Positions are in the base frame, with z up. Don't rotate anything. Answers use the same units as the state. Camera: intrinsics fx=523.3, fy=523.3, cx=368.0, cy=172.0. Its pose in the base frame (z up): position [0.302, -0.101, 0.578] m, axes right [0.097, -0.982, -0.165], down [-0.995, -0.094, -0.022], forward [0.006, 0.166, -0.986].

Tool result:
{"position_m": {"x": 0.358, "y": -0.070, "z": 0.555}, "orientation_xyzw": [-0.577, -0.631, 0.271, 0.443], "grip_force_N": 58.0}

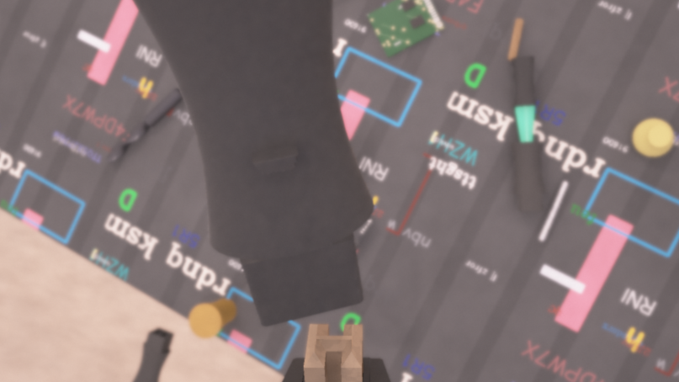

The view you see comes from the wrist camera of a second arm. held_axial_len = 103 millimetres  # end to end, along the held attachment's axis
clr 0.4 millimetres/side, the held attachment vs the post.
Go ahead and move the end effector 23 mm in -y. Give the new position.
{"x": 0.358, "y": -0.093, "z": 0.555}
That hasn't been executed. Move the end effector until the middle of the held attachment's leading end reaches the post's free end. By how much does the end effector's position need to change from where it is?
{"x": -0.010, "y": -0.003, "z": -0.008}
